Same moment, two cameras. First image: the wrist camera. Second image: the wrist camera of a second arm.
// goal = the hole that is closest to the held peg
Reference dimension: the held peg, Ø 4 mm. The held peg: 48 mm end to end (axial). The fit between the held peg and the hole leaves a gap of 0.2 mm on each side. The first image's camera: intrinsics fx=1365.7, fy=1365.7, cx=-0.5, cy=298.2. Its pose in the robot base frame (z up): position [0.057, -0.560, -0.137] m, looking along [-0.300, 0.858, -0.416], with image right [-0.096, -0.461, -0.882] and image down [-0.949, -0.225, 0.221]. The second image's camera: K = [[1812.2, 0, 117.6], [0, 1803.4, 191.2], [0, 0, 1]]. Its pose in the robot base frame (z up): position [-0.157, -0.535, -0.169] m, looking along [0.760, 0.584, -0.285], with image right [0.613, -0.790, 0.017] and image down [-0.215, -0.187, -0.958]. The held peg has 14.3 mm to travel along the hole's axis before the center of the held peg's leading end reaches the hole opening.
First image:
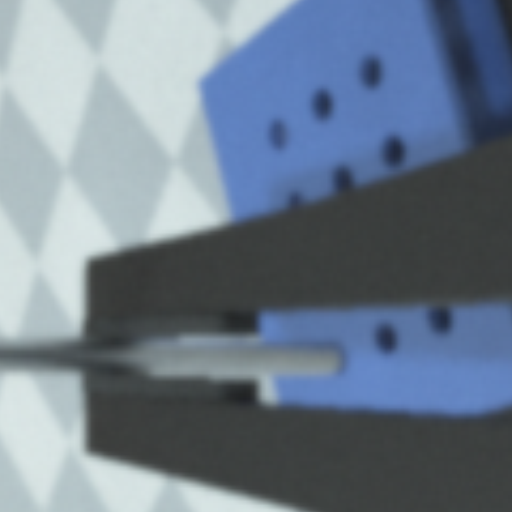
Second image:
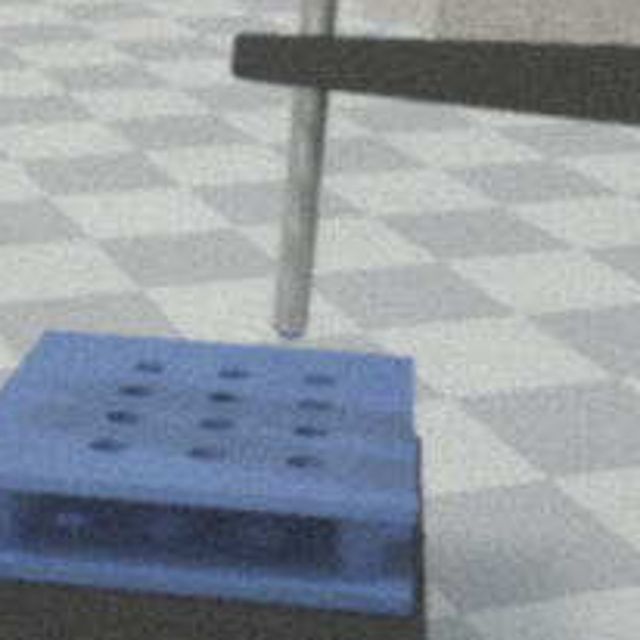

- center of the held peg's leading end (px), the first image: (338, 358)
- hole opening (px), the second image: (307, 462)
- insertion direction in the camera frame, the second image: [-0.03, 0.98, 0.18]
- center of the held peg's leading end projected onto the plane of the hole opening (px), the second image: (282, 467)
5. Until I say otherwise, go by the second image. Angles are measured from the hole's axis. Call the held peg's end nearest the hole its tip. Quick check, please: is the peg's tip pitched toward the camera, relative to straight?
Yes
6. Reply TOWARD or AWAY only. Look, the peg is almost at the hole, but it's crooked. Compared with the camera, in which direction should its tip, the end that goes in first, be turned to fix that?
AWAY
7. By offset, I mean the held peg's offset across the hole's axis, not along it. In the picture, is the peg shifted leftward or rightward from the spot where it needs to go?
It's shifted leftward.
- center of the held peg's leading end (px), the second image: (288, 340)
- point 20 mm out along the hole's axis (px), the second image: (316, 284)
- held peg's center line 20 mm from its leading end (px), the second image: (306, 153)
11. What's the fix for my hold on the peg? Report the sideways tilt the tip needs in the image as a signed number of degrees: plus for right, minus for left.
2°
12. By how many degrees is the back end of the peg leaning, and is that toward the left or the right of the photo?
2°, toward the right.
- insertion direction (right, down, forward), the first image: [0.91, -0.12, 0.40]
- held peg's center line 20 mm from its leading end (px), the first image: (195, 356)
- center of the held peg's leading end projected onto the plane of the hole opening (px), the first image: (432, 343)
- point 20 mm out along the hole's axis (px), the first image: (306, 338)
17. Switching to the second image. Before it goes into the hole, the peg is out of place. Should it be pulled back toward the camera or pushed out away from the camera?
Pushed out
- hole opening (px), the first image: (439, 317)
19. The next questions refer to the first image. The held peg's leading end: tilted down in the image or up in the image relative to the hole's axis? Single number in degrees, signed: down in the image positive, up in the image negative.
8
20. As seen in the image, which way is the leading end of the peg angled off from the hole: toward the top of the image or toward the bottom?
bottom
